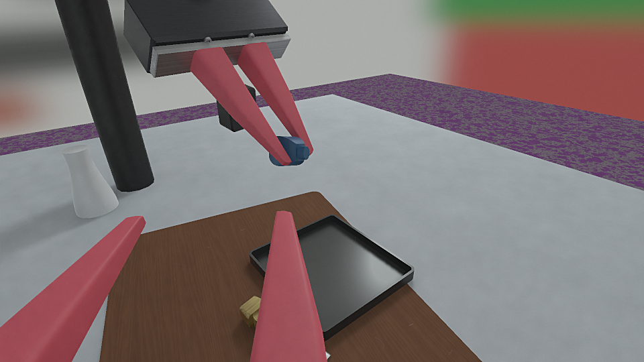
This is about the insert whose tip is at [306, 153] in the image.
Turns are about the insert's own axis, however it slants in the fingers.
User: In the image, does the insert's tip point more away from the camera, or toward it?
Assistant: toward
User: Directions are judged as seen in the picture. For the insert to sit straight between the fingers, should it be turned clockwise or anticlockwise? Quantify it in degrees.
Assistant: anticlockwise, 17°
